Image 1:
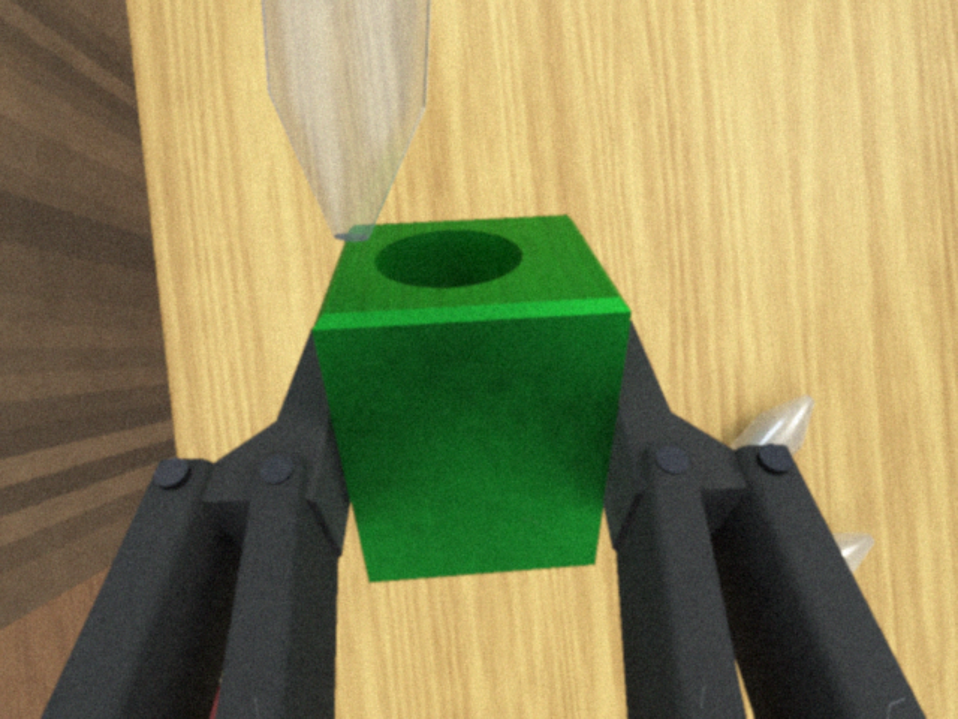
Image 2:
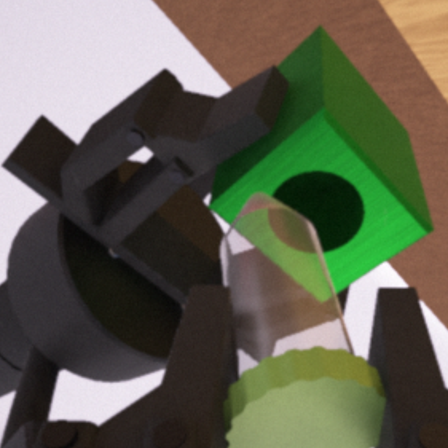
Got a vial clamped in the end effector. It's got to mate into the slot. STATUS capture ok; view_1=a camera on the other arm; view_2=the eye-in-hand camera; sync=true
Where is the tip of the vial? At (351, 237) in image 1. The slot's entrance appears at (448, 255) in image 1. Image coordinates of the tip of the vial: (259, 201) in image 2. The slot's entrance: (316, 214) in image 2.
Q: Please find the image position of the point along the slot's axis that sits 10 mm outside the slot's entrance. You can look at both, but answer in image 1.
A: (445, 197)
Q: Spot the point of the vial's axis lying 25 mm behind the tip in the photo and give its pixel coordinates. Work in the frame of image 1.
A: (349, 53)
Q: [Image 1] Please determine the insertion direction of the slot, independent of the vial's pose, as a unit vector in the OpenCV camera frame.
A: [0.03, 0.84, 0.55]
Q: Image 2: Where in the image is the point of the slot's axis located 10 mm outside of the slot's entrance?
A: (316, 237)
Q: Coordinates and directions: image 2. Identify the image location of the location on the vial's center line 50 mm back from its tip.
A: (292, 351)
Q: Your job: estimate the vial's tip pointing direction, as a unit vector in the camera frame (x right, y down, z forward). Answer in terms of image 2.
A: [-0.16, -0.69, 0.70]
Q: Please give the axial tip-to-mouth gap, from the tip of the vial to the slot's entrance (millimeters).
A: 6.1 mm
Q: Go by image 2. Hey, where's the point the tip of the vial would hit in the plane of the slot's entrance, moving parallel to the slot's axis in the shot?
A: (260, 188)
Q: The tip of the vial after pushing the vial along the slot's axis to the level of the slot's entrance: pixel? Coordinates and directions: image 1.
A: (356, 273)
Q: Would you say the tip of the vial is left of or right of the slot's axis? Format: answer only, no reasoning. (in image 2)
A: Left
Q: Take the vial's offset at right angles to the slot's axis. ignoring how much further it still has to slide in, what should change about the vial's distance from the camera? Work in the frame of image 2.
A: make it farther
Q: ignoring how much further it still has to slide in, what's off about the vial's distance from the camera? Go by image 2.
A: it's too close
